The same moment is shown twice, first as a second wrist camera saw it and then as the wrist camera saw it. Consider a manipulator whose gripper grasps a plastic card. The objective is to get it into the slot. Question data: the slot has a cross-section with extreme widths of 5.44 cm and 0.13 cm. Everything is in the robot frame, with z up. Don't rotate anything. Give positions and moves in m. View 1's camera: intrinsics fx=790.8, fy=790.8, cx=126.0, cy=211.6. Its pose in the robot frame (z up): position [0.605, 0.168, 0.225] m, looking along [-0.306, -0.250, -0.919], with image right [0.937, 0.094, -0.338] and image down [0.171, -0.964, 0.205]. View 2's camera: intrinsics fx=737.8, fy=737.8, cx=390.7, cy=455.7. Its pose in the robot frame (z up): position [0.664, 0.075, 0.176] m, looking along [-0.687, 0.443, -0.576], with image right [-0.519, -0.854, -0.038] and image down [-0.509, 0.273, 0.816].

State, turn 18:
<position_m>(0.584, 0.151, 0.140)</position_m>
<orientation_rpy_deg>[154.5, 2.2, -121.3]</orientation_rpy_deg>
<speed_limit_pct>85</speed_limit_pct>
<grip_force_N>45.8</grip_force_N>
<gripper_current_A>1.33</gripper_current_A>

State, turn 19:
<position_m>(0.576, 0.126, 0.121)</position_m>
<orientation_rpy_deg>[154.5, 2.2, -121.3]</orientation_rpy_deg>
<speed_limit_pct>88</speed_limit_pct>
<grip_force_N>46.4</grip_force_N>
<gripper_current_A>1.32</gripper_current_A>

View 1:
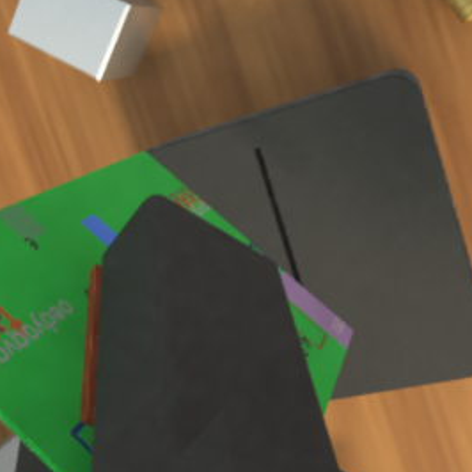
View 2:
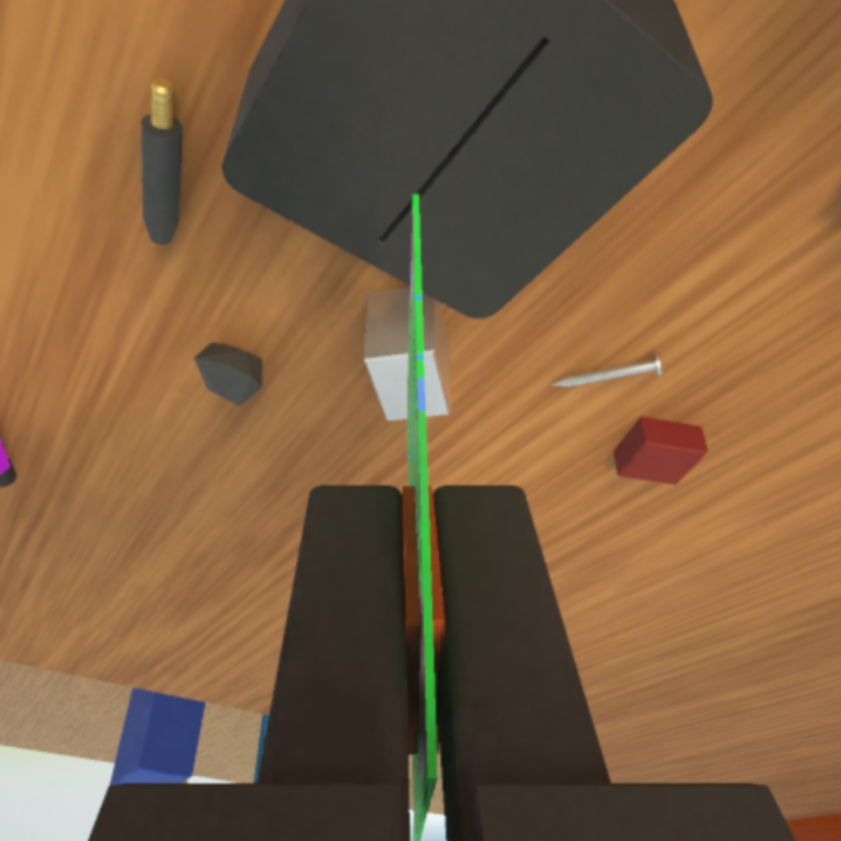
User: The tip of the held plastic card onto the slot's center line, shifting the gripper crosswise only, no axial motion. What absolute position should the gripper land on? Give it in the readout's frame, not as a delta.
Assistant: (0.581, 0.114, 0.121)
